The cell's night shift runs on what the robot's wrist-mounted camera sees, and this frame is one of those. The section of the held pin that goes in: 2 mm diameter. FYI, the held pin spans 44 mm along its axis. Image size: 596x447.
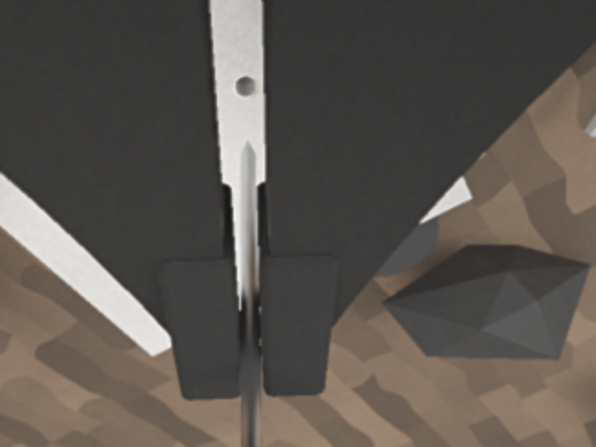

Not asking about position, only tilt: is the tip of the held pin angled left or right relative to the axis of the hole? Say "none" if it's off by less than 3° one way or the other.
none

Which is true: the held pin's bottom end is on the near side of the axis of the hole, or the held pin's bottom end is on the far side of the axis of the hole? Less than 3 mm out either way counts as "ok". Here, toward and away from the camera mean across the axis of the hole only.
ok

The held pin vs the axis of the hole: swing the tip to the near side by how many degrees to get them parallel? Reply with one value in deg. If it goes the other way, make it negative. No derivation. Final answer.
-7

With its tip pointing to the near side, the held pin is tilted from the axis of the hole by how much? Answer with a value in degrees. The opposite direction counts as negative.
7
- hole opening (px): (245, 88)
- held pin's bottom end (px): (247, 140)
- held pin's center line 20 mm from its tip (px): (249, 259)
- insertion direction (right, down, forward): [-0.04, -0.75, 0.66]
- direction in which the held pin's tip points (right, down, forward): [-0.02, -0.82, 0.57]
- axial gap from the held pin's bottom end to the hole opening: 10.9 mm
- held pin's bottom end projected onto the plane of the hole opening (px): (245, 97)
